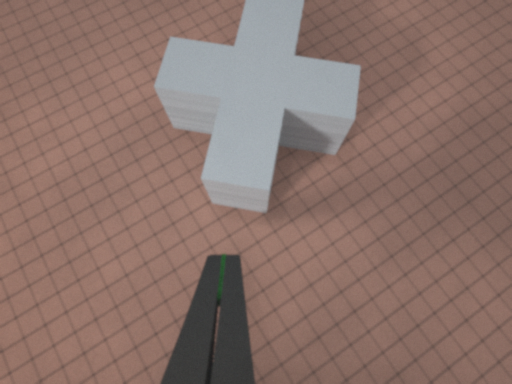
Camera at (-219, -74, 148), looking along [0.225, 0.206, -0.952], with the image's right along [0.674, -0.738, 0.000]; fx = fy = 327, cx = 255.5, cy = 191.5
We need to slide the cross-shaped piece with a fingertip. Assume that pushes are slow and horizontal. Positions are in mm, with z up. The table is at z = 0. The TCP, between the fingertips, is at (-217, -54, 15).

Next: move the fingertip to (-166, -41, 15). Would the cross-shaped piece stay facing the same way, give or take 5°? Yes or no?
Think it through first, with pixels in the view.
The push goes from (224, 258) to (283, 151).
In the view, it goes mostly up.
The center of mass is at (258, 99).
The push's line passes right of the center of mass.
Pushing up, right of the center of mass, turns it counterclockwise.
Answer: No

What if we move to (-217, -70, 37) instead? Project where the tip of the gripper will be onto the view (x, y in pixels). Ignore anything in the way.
(251, 282)

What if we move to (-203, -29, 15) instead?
(203, 192)

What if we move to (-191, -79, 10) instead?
(310, 253)

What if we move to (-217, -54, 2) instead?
(227, 261)

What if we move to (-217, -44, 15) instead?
(205, 240)
